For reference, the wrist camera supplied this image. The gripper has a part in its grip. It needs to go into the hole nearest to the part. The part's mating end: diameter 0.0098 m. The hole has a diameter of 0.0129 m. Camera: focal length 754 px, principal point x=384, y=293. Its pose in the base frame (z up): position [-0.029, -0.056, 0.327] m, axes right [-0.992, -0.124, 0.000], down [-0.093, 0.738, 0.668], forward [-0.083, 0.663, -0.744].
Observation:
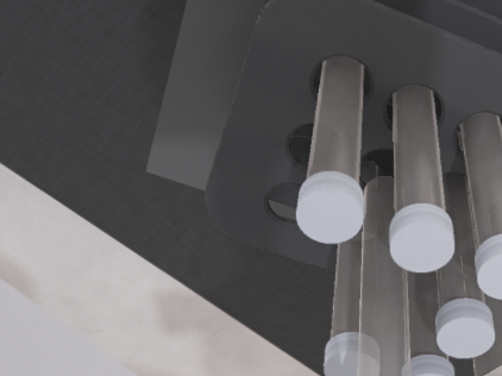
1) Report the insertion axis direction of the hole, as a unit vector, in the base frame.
[0.00, 0.00, -1.00]

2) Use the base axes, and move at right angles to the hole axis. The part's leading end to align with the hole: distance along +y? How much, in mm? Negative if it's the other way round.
-1.6

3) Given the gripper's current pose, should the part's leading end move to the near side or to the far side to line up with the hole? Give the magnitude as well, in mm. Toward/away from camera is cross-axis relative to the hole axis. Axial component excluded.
1.6 mm to the near side

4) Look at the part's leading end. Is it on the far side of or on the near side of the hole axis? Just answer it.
Far side

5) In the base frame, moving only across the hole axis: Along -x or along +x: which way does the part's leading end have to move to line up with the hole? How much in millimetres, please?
0.2 mm +x

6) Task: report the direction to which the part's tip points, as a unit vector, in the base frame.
[0.00, 0.00, -1.00]
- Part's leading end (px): x=384, y=191
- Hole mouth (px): x=384, y=173
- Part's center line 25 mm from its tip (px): x=384, y=256
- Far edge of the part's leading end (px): x=384, y=206
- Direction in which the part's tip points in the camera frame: [0.00, -0.67, 0.74]
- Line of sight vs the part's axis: 34 degrees
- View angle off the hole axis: 33 degrees
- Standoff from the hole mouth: 5.5 mm
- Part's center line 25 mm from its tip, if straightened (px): x=384, y=256
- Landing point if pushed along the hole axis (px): x=384, y=178
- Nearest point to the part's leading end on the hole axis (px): x=384, y=185
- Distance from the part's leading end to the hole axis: 1.6 mm
